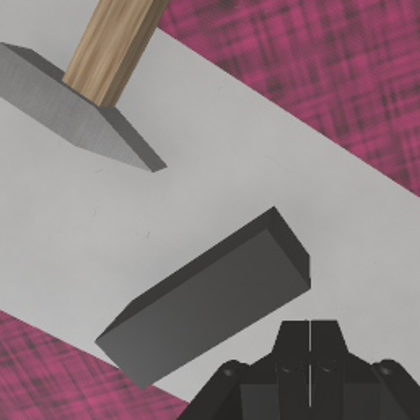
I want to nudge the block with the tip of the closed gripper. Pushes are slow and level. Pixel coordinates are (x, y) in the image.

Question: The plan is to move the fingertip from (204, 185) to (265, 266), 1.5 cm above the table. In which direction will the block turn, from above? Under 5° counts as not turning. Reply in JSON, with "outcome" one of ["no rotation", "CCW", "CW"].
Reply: {"outcome": "CW"}
